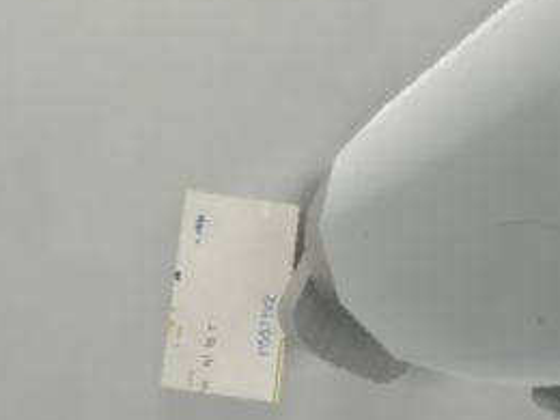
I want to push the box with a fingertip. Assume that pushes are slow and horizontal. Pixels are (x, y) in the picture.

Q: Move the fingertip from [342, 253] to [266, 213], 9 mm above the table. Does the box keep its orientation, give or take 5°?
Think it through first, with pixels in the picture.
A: In the picture, it goes mostly left.
The center of mass is at [229, 294].
The push's line passes above the center of mass.
Pushing left, above the center of mass, turns it counterclockwise.
Answer: No.
